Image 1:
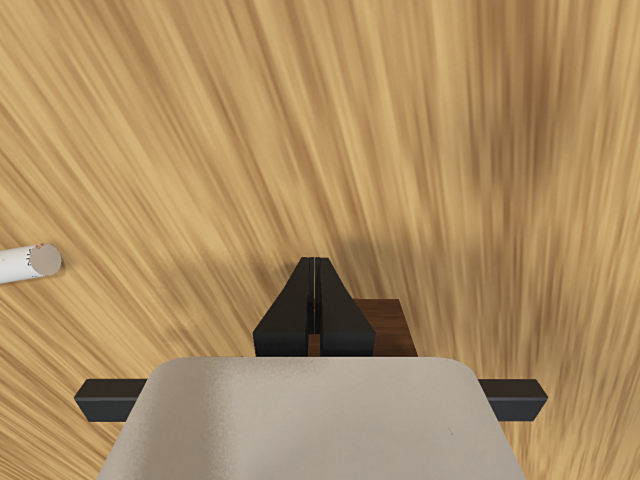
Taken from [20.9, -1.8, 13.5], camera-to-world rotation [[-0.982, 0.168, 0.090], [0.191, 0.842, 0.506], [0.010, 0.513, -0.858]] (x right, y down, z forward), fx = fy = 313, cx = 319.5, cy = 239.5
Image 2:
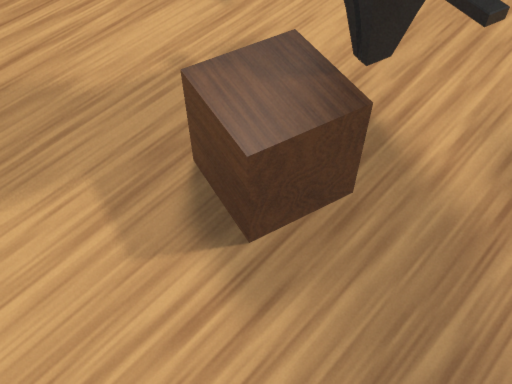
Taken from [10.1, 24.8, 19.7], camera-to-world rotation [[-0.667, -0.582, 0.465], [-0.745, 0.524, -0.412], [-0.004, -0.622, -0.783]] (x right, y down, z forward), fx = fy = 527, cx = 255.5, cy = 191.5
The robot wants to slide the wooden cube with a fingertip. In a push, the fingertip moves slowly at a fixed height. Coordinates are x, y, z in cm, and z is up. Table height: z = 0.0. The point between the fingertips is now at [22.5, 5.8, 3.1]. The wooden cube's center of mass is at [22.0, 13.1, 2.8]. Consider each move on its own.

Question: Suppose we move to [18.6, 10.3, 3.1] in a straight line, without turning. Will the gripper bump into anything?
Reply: Yes.

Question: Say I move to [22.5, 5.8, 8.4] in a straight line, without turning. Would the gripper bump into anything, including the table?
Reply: No.

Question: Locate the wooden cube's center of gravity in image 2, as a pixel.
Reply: [272, 135]

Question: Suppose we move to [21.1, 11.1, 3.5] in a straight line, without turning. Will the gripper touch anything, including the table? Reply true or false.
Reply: true

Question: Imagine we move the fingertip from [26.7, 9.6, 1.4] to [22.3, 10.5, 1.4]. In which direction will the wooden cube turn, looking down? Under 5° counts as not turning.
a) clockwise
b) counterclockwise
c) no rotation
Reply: a

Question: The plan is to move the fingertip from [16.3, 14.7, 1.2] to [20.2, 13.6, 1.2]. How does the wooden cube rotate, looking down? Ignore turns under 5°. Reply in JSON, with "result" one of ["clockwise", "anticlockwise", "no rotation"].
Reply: {"result": "no rotation"}
